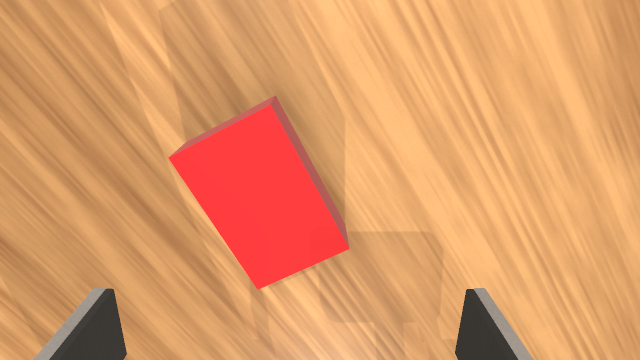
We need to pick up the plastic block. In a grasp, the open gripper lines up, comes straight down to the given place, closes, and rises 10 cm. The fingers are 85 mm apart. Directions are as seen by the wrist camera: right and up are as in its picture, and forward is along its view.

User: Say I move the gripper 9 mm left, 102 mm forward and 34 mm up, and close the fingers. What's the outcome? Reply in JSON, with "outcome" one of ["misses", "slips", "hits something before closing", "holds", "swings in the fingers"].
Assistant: {"outcome": "hits something before closing"}
